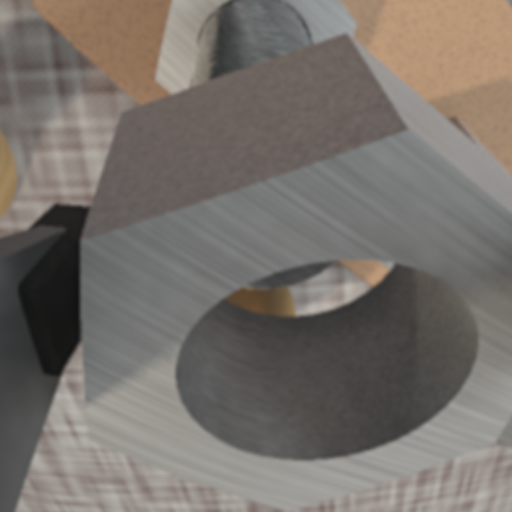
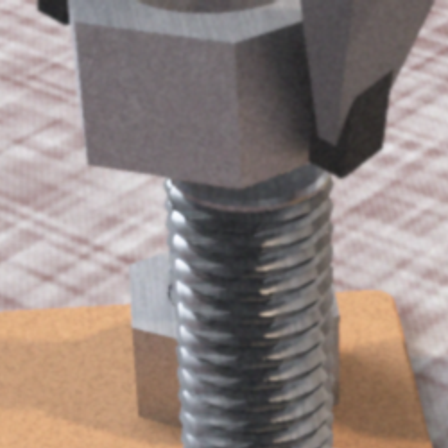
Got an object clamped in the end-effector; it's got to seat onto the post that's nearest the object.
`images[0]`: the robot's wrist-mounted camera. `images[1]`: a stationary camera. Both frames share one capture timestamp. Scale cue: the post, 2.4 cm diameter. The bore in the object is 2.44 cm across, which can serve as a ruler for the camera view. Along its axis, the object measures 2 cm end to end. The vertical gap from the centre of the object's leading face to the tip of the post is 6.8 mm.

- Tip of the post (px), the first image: x=265, y=217
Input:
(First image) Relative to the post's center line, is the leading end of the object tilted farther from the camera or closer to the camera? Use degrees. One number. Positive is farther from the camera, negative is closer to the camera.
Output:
-1
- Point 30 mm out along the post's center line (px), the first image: x=287, y=424
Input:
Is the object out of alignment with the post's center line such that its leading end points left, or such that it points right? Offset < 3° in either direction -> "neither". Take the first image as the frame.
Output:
neither
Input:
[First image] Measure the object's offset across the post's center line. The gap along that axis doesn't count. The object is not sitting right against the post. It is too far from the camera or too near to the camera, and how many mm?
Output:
Too near to the camera, by 2.1 mm.
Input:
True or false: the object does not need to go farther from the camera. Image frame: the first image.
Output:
False
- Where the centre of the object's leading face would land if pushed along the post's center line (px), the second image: x=221, y=162
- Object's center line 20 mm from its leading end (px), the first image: x=331, y=373
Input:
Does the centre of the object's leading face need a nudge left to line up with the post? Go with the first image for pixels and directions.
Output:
Yes
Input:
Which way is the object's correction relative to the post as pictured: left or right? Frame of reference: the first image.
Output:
Left
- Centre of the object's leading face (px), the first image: x=298, y=232
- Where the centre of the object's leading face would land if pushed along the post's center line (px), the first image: x=293, y=198
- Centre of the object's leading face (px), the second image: x=220, y=119
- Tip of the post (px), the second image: x=249, y=163
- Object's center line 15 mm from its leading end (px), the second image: x=215, y=17
